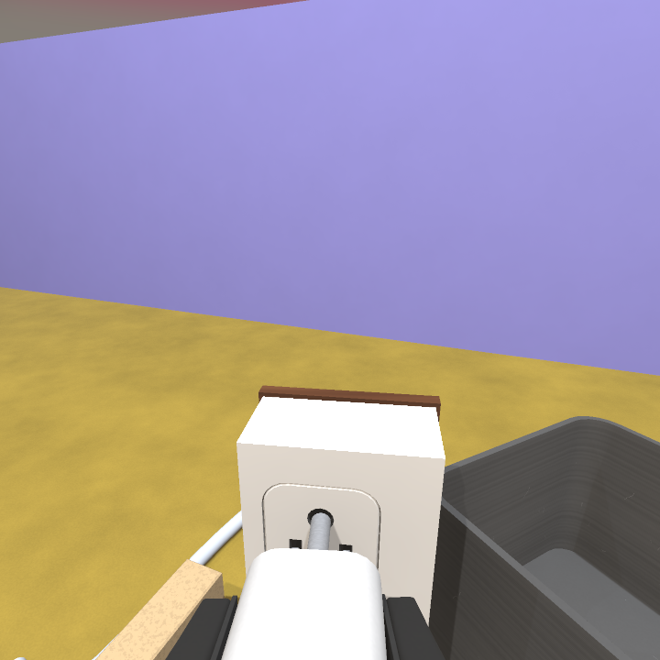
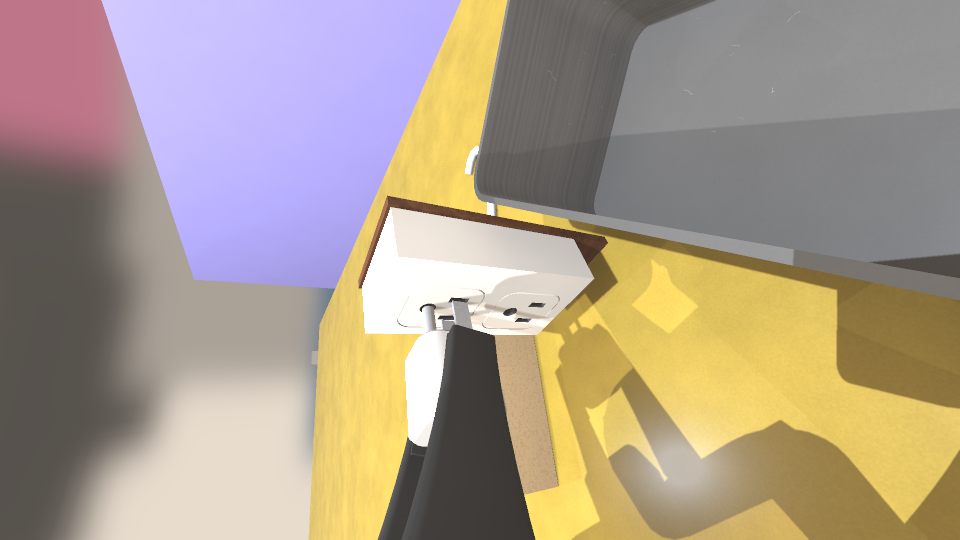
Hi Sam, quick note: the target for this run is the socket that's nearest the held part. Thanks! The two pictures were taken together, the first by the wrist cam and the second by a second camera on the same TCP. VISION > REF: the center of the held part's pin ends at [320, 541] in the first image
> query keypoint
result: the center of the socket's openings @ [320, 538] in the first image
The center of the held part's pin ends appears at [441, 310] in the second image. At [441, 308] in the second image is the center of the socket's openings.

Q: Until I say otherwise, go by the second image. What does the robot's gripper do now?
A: Tilt the held part's back end 3° to the right and 6° further from the camera, pivoting on its tip. Then guide it straight in.
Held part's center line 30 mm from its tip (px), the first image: [309, 653]
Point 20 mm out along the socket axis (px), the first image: [306, 611]
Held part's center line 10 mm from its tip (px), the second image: [444, 330]
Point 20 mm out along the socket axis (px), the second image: [450, 353]
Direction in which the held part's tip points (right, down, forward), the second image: [-0.19, -0.72, 0.67]
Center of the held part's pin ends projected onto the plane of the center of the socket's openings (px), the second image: [441, 308]
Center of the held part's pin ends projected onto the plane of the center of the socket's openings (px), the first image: [321, 538]
